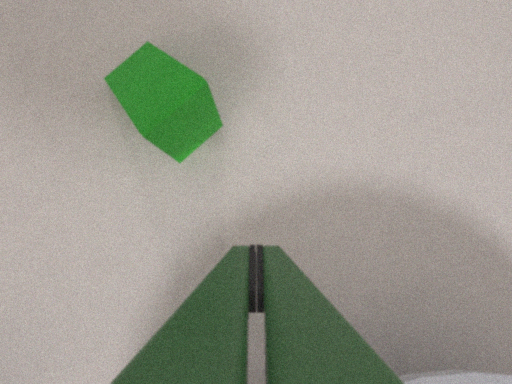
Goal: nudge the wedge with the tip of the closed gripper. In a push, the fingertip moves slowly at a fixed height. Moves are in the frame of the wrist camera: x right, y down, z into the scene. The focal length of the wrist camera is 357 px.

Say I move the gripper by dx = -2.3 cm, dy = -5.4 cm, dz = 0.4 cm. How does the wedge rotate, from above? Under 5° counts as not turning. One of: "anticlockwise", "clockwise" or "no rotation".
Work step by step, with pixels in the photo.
The push goes from [256, 253] to [180, 76].
In the photo, it goes mostly up.
The center of mass is at [165, 102]. Projected to the push's height, it's at [144, 76].
The push's line passes right of the center of mass.
Pushing up, right of the center of mass, turns it counterclockwise.
Answer: anticlockwise
